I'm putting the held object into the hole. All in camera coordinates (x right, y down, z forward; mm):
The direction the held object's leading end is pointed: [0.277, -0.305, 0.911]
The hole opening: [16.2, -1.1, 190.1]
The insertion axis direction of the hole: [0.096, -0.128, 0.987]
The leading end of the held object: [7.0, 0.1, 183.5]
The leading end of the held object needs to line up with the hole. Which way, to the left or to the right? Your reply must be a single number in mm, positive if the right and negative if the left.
8.5
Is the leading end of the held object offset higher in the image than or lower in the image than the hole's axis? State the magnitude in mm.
0.4 mm lower
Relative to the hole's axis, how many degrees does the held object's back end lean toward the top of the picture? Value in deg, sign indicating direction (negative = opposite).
-11
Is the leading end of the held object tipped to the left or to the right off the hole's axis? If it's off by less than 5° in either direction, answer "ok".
right
